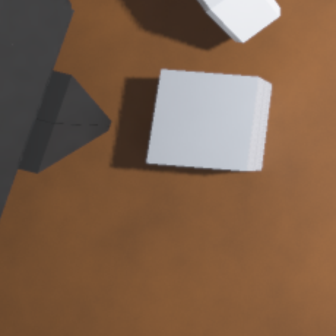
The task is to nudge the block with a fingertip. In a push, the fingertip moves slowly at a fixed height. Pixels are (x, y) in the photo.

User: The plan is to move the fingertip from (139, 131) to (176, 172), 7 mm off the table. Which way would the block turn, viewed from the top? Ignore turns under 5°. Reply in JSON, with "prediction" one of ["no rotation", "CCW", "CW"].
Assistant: {"prediction": "CCW"}
